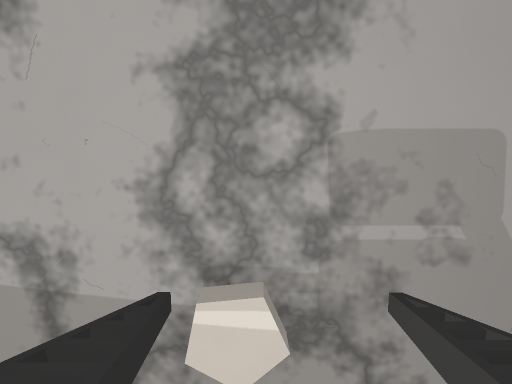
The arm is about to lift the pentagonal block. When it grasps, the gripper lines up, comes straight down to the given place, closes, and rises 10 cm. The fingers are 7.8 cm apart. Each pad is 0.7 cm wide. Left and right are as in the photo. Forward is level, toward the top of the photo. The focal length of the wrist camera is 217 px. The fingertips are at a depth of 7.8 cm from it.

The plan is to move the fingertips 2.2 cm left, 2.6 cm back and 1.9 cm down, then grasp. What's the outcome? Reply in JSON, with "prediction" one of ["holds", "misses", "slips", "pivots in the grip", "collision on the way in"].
{"prediction": "holds"}

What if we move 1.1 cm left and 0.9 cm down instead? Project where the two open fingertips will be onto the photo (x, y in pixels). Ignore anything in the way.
(152, 288) and (348, 288)
